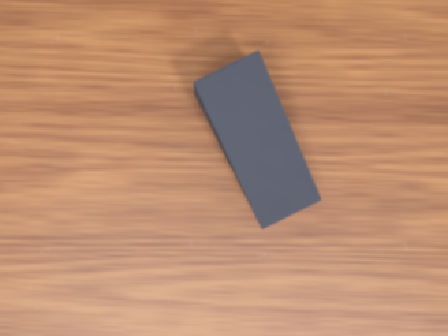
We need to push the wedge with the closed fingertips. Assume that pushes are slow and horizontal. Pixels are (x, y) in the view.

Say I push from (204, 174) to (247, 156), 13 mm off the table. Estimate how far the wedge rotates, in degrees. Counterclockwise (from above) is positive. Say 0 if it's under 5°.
21
